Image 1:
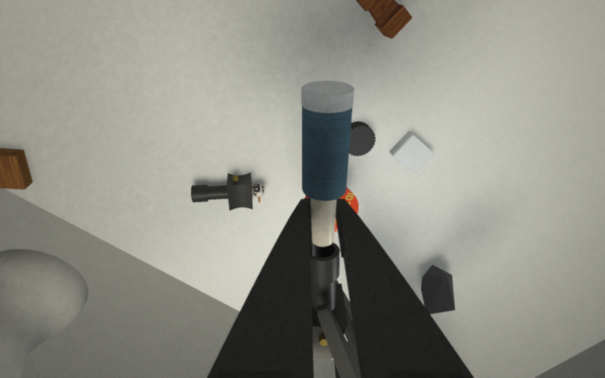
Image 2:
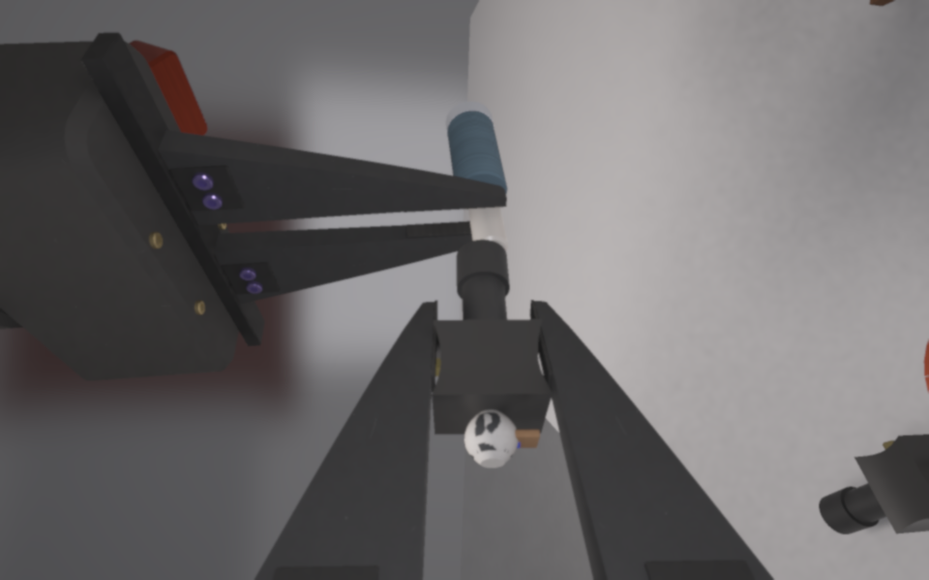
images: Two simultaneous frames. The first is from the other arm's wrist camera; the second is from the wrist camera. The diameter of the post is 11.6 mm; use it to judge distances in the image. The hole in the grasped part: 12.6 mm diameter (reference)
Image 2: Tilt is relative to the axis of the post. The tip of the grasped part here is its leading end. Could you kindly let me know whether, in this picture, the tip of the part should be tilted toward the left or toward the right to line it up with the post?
The tip should be tilted toward the left.
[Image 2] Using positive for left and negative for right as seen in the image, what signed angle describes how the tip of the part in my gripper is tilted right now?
-4°
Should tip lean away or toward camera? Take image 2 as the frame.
toward
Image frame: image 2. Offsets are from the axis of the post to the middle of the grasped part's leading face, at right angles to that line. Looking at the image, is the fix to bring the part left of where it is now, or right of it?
The fix is to bring it right.
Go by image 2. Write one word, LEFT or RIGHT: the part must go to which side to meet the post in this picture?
RIGHT
